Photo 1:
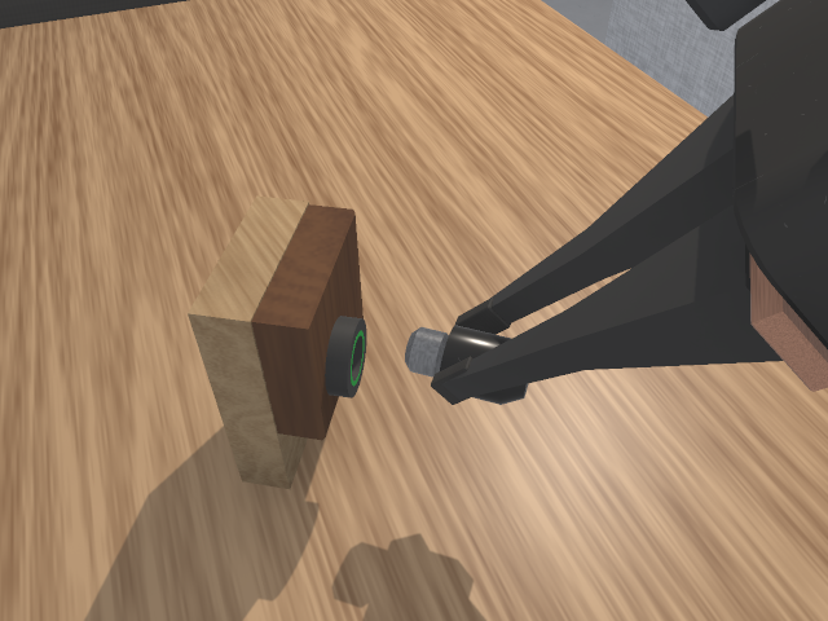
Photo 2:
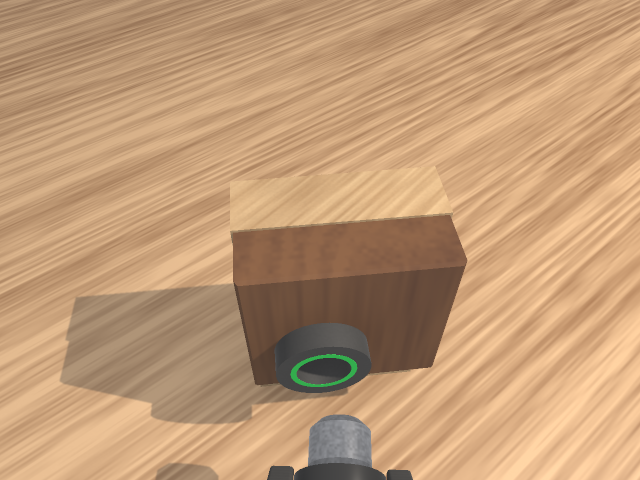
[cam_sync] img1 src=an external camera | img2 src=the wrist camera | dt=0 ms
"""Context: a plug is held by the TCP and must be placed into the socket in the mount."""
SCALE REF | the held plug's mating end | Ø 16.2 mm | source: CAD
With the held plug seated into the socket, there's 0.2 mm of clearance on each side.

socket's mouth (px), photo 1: [357, 358]
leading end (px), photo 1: [409, 347]
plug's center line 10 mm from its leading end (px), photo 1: [437, 354]
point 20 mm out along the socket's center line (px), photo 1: [412, 365]
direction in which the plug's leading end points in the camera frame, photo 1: [-0.95, -0.22, 0.23]
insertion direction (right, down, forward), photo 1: [-0.98, -0.12, 0.14]
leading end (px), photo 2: [340, 422]
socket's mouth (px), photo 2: [324, 371]
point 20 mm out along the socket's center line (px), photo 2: [332, 437]
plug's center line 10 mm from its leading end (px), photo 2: [339, 461]
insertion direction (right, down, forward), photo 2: [-0.11, -0.75, 0.66]
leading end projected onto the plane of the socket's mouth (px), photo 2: [331, 359]
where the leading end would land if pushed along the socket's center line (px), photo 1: [357, 340]

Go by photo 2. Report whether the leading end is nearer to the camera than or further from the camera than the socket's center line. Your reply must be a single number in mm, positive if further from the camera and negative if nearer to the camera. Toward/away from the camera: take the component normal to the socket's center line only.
-6.8

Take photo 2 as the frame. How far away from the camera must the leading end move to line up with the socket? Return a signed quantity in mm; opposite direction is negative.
+6.8

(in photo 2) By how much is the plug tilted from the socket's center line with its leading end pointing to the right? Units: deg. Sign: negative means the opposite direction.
+8

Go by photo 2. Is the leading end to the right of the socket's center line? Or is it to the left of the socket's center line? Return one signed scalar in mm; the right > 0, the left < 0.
+2.6

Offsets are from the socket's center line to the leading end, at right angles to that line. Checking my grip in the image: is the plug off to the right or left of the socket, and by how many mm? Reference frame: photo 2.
Right, 2.6 mm

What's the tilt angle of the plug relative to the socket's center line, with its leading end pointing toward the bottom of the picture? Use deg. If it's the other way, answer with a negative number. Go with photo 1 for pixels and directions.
-6

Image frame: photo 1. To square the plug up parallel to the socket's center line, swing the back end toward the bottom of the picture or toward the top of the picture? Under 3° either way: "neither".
up

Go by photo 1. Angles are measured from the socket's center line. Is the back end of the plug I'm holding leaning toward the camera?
Yes.

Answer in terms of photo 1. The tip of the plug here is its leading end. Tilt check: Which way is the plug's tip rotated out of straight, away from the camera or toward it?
The tip is rotated 5° away from the camera.
